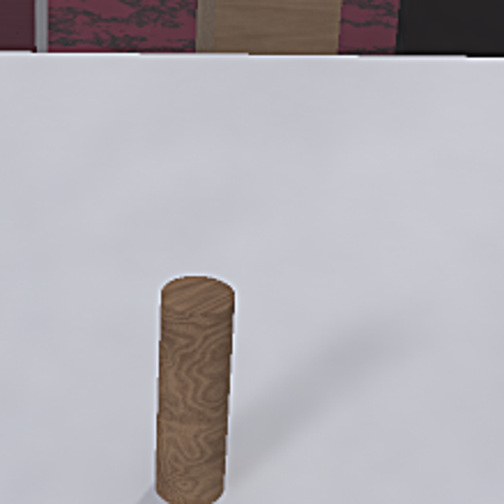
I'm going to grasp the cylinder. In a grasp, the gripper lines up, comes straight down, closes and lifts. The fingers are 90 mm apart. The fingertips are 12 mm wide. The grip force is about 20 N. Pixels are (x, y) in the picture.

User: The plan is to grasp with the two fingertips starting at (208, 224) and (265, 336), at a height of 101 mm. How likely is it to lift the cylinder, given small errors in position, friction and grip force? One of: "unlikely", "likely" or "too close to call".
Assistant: unlikely
